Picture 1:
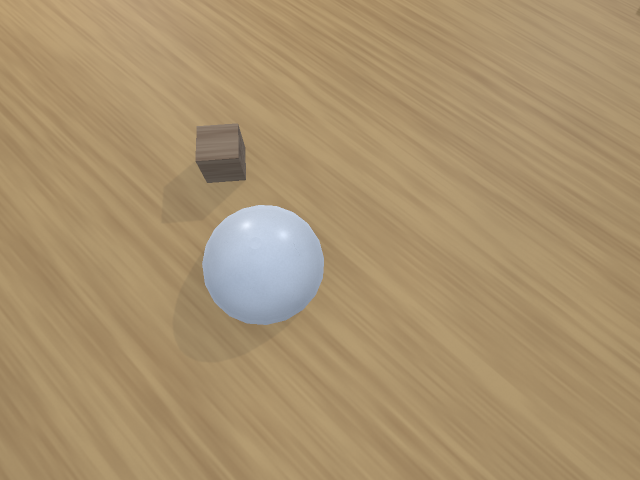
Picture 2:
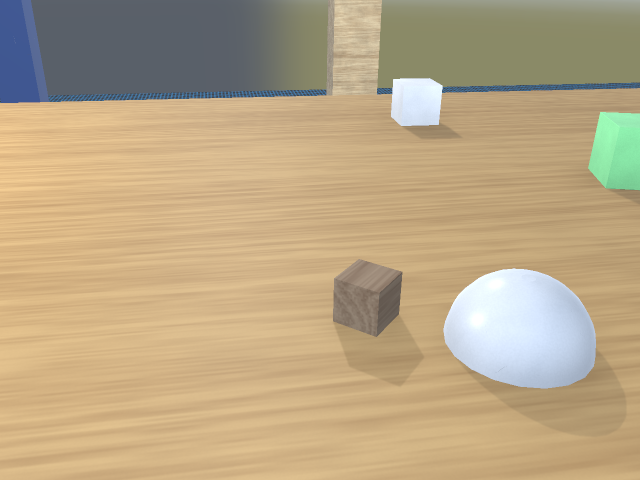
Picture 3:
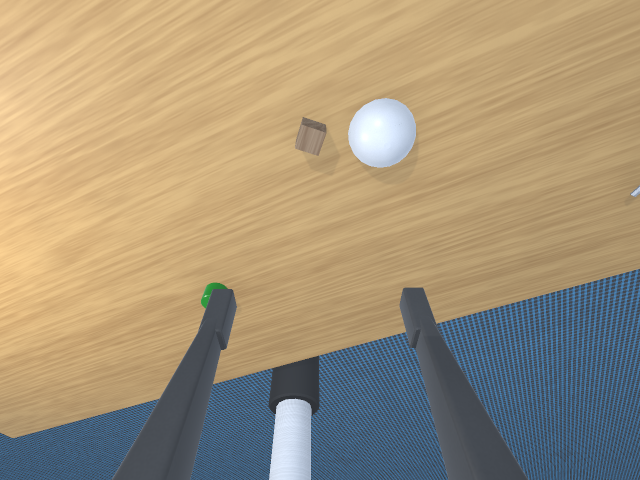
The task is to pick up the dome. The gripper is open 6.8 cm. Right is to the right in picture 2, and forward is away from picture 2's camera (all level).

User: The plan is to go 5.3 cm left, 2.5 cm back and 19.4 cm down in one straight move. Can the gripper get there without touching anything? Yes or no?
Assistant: Yes
